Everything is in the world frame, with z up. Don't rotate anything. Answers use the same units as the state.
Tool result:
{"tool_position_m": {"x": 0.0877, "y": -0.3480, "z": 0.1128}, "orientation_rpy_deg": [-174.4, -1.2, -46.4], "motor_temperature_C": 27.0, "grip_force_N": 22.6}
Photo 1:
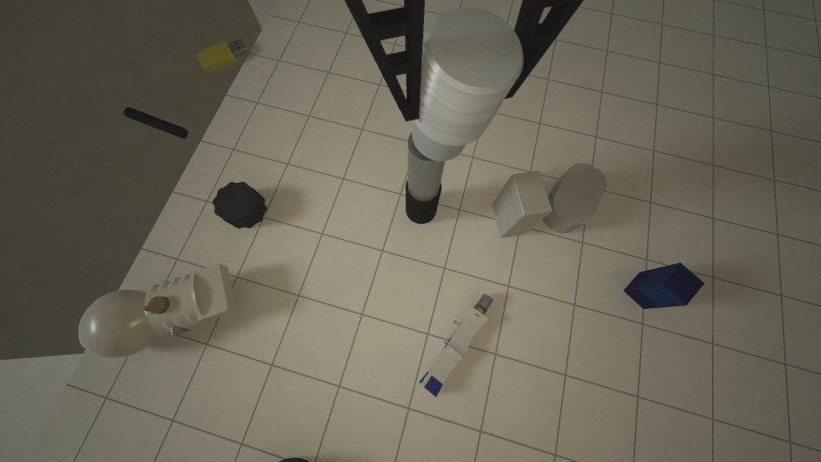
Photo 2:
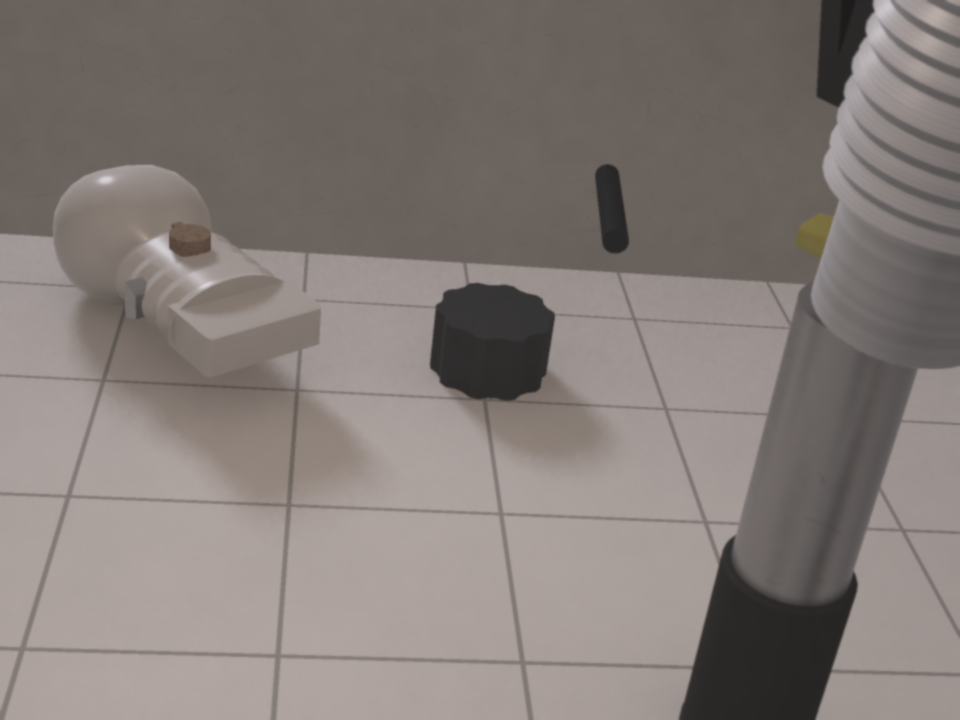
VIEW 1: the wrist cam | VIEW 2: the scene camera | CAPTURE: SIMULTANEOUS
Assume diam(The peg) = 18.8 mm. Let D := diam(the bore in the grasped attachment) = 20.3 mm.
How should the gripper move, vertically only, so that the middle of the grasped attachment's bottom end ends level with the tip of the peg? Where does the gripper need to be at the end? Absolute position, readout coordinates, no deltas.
{"x": 0.0877, "y": -0.3480, "z": 0.1110}
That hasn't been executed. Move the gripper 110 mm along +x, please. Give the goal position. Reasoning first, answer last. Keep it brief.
Now at {"x": 0.0877, "y": -0.3480, "z": 0.1128}
Move by {"x": 0.1100, "y": 0.0000, "z": 0.0000}
x: 0.0877 + 0.1100 = 0.1977
y: -0.3480 + 0.0000 = -0.3480
z: 0.1128 + 0.0000 = 0.1128
=> {"x": 0.1977, "y": -0.3480, "z": 0.1128}
